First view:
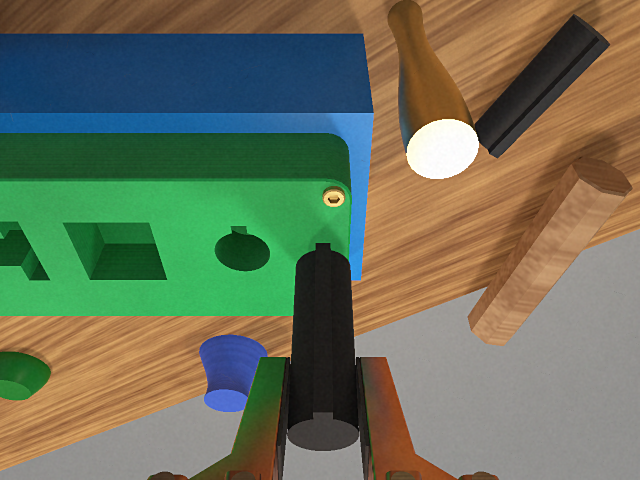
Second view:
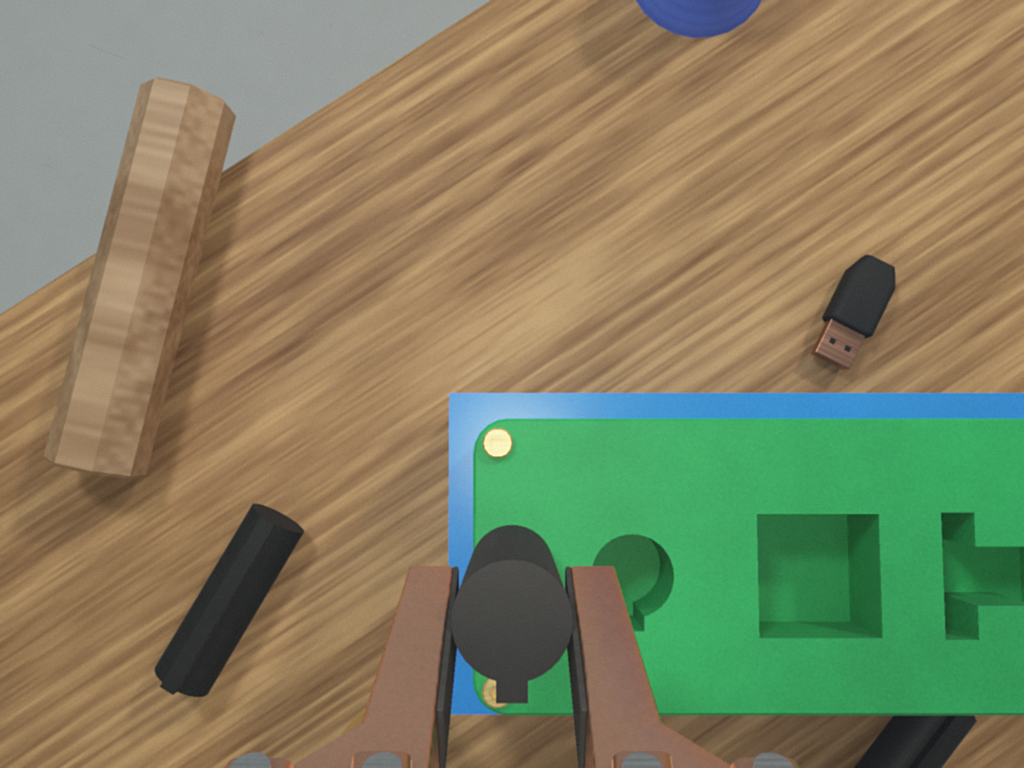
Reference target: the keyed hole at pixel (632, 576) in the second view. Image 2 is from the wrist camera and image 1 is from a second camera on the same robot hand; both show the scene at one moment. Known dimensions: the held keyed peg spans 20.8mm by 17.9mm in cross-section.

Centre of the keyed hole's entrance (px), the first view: x=242, y=252
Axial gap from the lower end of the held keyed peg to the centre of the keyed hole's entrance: 4.7 mm
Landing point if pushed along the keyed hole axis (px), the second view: x=512, y=563
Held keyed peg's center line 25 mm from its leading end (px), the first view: x=323, y=331
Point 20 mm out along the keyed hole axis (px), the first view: x=235, y=300
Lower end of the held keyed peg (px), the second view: x=512, y=567
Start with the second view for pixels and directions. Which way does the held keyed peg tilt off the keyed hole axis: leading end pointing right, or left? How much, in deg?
0.0°
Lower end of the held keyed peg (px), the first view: x=323, y=268
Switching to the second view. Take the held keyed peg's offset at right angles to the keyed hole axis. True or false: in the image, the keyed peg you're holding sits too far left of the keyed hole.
True
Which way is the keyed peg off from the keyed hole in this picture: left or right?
left
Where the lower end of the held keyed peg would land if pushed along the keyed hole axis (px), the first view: x=323, y=258
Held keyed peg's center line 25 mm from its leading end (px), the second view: x=512, y=586
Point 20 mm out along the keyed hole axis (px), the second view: x=647, y=591
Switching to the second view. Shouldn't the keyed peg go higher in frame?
No
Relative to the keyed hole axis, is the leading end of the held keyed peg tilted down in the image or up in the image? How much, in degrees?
0.0°
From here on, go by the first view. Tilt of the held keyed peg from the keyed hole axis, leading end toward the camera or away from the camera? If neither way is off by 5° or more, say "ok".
ok
